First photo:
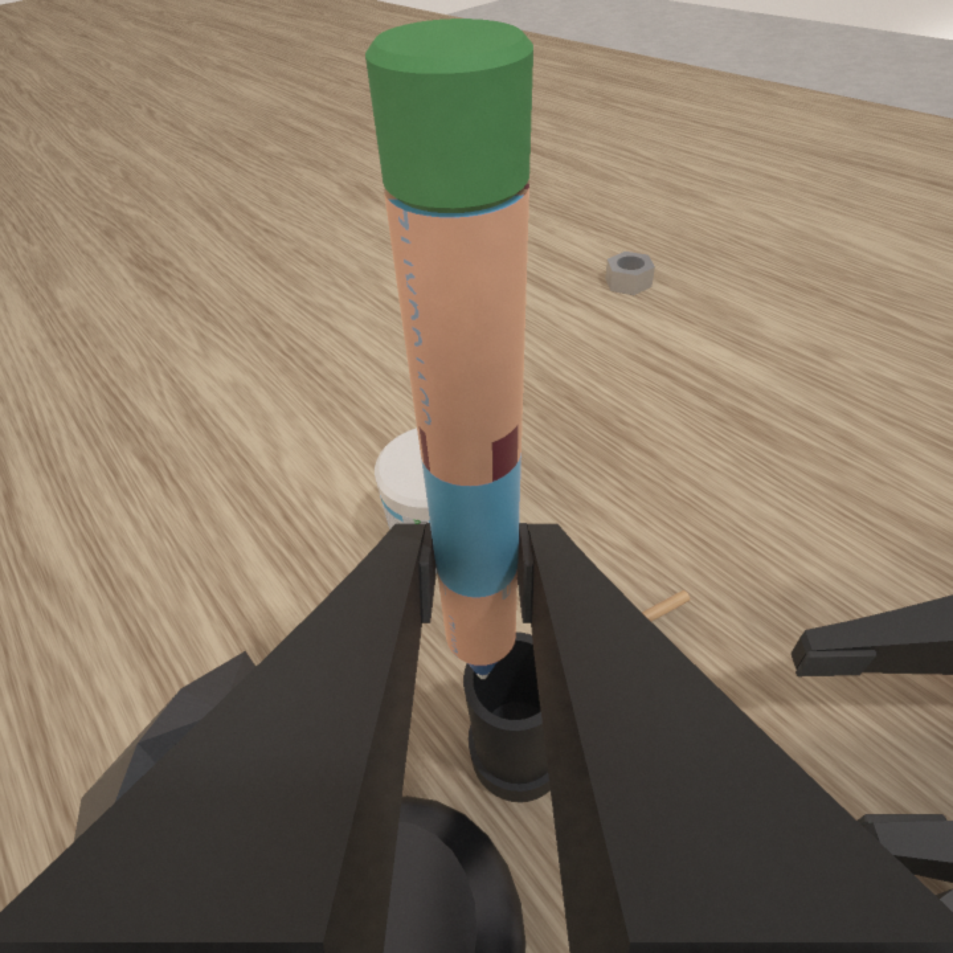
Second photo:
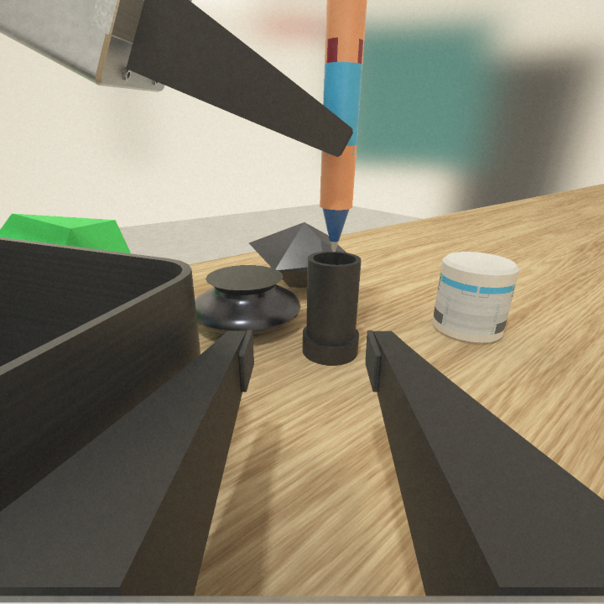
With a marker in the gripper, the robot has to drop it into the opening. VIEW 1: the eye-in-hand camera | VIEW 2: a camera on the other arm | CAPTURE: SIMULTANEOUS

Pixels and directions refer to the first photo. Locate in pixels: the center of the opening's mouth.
(514, 678)
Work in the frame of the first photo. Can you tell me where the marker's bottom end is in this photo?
(483, 676)
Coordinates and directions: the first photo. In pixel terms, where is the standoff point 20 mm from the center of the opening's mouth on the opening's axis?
(512, 641)
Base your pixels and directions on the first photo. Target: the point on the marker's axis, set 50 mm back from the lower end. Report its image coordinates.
(477, 567)
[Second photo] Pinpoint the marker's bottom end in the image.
(333, 251)
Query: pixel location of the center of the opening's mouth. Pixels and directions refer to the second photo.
(334, 258)
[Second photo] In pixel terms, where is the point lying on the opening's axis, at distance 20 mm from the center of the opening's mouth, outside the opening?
(336, 218)
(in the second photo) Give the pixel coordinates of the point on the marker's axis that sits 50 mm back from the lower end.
(339, 148)
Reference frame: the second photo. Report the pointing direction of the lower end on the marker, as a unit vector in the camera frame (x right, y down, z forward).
[-0.02, 0.90, 0.43]
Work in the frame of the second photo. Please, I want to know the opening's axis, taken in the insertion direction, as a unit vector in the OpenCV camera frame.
[-0.02, 0.92, 0.39]
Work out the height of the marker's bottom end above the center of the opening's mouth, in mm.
1.4 mm
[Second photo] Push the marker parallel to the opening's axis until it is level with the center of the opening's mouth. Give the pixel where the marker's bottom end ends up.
(333, 253)
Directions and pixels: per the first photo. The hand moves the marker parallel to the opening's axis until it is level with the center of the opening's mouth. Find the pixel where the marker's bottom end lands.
(483, 678)
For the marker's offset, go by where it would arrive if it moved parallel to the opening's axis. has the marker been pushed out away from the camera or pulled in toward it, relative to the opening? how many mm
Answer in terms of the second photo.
pushed out away from the camera, 8.1 mm
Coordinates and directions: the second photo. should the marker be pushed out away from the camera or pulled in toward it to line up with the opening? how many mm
pulled in toward the camera, 8.1 mm
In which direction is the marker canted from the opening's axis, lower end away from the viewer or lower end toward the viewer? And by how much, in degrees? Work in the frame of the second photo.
away, 2 degrees
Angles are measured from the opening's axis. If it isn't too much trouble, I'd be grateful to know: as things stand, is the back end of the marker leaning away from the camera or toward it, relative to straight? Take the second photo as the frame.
Toward
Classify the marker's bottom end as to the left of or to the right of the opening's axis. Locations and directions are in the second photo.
left
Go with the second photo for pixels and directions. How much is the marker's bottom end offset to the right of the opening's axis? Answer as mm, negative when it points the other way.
-0.6
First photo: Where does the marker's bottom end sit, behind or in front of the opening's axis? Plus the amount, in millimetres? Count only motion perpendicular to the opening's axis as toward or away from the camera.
behind, 0.8 mm
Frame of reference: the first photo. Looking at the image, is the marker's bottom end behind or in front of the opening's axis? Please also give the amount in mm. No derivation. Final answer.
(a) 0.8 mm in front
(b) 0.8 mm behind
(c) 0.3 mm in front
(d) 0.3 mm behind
b
